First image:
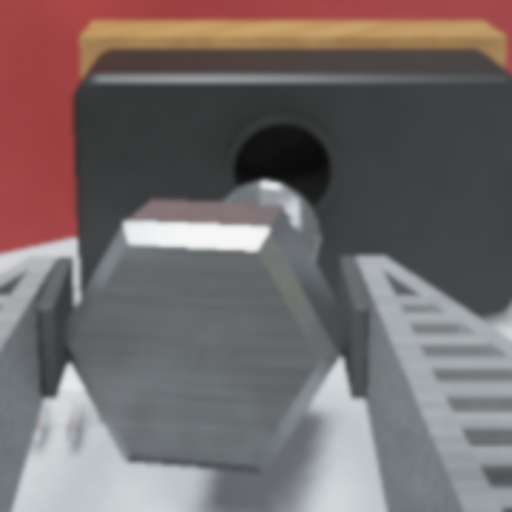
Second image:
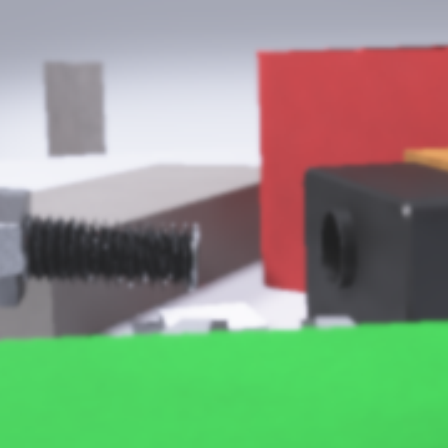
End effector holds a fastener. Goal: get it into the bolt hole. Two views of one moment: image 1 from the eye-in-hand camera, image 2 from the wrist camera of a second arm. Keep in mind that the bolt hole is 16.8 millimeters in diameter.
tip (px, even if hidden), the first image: [266, 235]
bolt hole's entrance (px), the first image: [282, 171]
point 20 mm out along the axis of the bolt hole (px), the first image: [288, 206]
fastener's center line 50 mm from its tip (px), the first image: [196, 346]
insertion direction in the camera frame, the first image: [0.00, -0.23, 0.97]
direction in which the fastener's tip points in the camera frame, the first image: [0.17, -0.13, 0.98]
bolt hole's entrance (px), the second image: [331, 247]
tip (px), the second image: [197, 257]
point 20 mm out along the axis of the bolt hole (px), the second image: [247, 253]
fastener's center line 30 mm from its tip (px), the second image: [65, 249]
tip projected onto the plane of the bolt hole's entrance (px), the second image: [326, 248]
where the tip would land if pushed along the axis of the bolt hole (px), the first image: [261, 176]

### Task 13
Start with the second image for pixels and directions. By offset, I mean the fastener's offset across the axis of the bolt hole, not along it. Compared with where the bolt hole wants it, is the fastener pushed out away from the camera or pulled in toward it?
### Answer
Pushed out

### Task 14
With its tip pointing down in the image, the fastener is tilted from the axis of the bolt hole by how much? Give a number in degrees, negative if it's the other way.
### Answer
+8

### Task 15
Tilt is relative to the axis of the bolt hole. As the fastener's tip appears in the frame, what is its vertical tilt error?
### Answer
Tip tilted down

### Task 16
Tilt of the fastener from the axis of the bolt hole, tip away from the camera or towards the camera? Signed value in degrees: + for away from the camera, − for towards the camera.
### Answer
-8

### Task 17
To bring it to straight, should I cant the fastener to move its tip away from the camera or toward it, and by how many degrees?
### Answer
Tip away from the camera, 8°

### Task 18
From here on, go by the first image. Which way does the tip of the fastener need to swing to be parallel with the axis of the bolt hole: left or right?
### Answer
left

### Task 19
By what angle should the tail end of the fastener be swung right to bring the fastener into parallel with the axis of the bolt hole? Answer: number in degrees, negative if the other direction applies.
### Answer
+9
